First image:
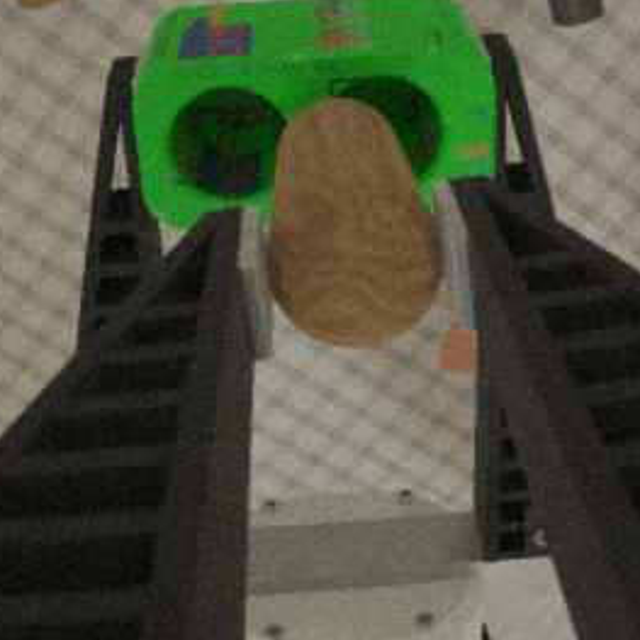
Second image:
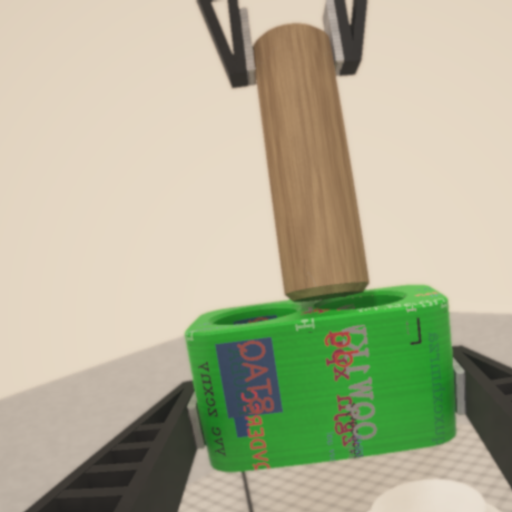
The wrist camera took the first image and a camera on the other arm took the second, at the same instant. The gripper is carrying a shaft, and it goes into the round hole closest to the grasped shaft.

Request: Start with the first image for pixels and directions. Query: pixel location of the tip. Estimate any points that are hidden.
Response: x=338, y=156
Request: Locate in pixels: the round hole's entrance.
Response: x=382, y=137
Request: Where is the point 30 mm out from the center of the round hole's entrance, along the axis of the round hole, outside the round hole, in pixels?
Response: x=400, y=217
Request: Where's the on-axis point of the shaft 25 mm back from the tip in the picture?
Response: x=343, y=187
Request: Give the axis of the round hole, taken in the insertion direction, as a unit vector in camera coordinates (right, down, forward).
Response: [-0.08, -0.36, 0.93]
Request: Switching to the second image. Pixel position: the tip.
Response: x=328, y=296
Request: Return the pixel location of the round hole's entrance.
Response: x=360, y=299
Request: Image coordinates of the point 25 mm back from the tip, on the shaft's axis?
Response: x=313, y=193
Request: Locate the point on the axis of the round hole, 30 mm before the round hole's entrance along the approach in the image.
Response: x=345, y=173
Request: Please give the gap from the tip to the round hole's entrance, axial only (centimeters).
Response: 0.21
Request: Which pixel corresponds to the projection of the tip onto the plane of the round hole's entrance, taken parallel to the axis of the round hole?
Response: x=329, y=305
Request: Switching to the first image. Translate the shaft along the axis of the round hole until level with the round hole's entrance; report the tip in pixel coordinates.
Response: x=337, y=151
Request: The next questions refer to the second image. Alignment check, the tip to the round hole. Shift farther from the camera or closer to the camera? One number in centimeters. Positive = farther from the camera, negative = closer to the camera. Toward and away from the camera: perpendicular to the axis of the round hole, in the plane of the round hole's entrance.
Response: 0.25
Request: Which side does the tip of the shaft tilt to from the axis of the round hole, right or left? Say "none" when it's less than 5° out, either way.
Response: none
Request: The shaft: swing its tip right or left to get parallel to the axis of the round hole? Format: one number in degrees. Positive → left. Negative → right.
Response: 1
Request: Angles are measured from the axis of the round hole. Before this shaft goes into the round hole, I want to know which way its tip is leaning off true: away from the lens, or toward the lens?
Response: Toward the lens
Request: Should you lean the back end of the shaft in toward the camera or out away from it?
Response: toward
